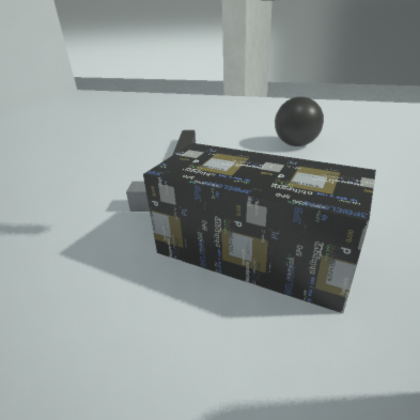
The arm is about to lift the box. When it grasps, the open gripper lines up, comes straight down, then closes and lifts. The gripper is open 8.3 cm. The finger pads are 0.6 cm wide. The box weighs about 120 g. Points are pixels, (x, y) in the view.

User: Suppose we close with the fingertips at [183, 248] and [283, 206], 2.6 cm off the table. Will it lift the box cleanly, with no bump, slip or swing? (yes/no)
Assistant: no
